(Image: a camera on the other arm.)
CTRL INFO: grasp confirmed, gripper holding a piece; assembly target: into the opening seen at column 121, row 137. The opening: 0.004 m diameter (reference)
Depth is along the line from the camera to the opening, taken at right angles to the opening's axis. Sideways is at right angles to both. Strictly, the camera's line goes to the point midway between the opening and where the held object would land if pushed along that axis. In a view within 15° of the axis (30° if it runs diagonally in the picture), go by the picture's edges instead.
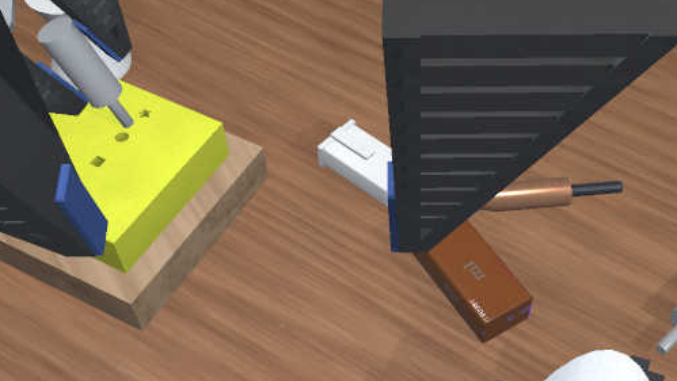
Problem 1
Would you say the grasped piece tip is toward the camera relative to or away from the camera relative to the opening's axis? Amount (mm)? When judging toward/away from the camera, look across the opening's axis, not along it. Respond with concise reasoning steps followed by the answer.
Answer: Tip at (128, 123), opening at (121, 137)
Gap along the axis ≈ 0.7 mm
Pushed straight in, it lands at (129, 125)
Its miss has a component of 9.1 px away from the camera
Scale that way ≈ 2.4 px/mm
Offset = 9.1 / 2.4 = 3.8 mm
So: Away, 3.8 mm
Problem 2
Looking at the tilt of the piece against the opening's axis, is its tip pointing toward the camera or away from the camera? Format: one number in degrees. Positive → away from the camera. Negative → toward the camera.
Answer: -9
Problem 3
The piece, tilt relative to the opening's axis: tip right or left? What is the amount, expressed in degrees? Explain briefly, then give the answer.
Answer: Tip at (128, 123)
30 mm back along its center line: (70, 49)
If it were straight, that would be at (103, 48)
The difference has a component of 31.8 px left
At about 3.8 px/mm, that's 31.8 / 3.8 = 8.4 mm
Its top leans asin(8.4 / 30) = 16° that way, so its tip points right
So: Right, 16°
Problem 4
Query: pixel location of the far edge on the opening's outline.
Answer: (120, 132)
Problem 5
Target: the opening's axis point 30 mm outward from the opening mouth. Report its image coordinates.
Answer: (95, 62)
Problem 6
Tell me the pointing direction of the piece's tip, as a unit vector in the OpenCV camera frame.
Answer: [0.29, 0.60, 0.75]
